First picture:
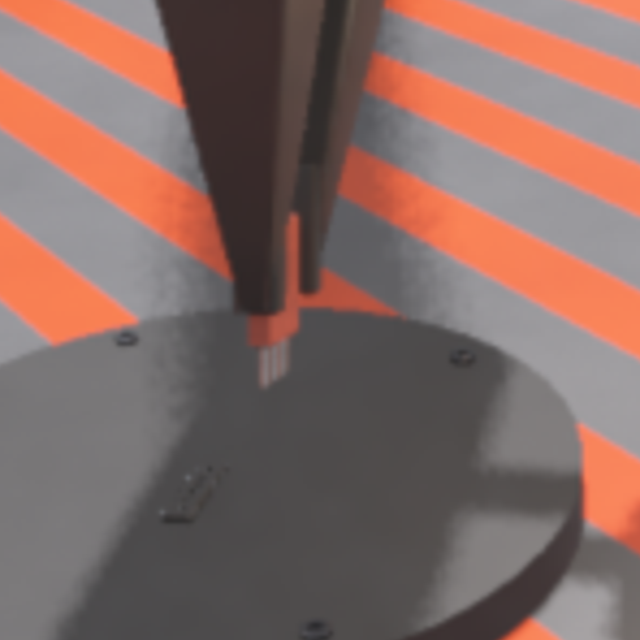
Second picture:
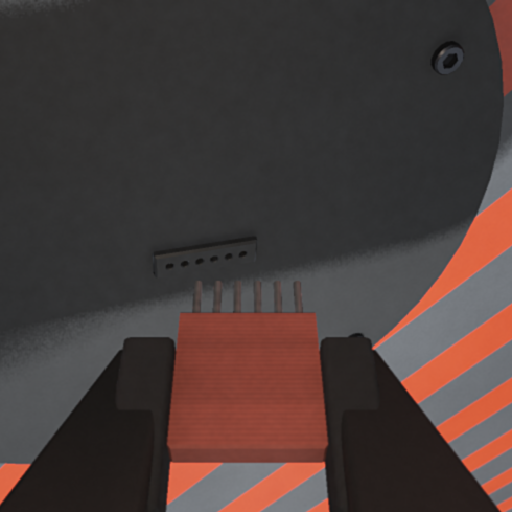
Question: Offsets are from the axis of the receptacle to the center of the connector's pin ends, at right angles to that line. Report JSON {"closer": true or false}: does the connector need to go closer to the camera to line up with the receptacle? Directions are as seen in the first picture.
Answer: {"closer": false}
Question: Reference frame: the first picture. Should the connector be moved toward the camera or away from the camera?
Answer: away from the camera
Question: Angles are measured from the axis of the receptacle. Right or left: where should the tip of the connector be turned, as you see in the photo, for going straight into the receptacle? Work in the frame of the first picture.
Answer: right
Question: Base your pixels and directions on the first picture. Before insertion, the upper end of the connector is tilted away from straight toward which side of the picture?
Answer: Right
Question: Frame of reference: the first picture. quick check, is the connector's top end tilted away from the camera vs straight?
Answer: yes
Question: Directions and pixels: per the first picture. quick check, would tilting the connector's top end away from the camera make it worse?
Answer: yes
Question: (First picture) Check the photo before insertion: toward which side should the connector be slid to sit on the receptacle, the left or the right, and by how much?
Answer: The left, 14.8 mm
